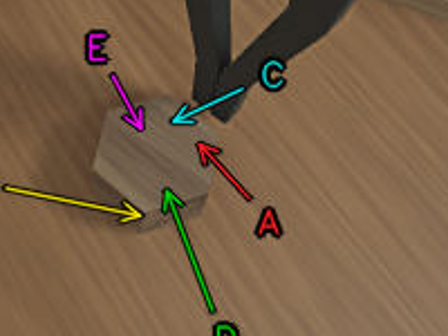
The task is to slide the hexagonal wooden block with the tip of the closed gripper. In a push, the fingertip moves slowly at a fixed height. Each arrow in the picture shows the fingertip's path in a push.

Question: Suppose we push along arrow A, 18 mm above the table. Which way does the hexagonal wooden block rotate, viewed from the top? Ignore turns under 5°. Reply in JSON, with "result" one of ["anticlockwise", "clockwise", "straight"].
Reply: {"result": "anticlockwise"}
